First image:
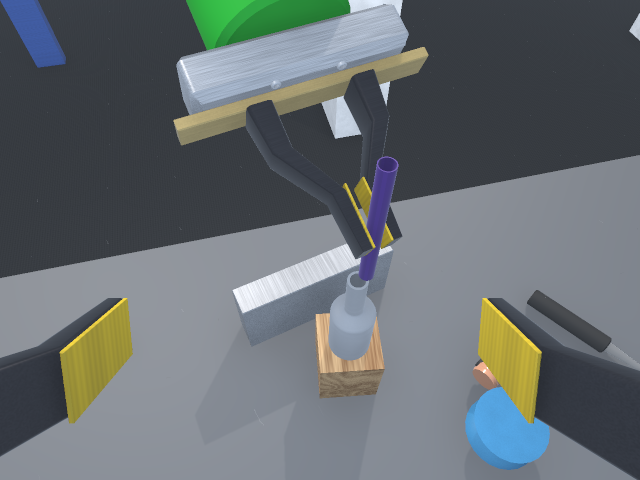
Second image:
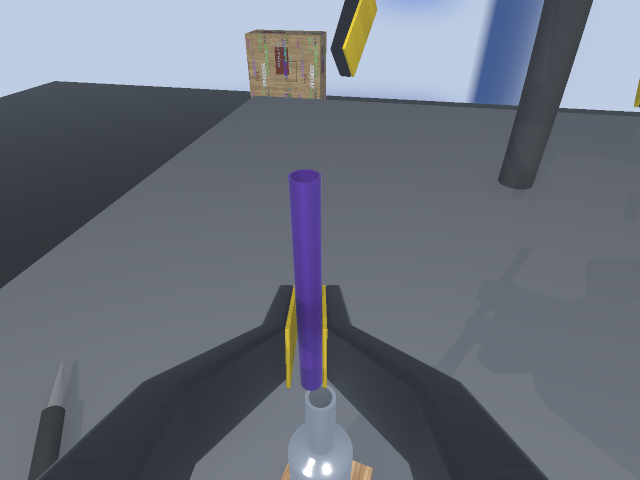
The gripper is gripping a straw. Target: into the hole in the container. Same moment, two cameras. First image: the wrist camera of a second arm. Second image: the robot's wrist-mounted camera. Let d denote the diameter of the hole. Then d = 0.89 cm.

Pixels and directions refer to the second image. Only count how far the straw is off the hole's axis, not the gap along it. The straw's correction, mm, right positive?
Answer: 3.3 mm
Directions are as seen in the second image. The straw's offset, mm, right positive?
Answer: -3.3 mm
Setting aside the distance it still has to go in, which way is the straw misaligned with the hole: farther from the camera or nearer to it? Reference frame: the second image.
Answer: Farther
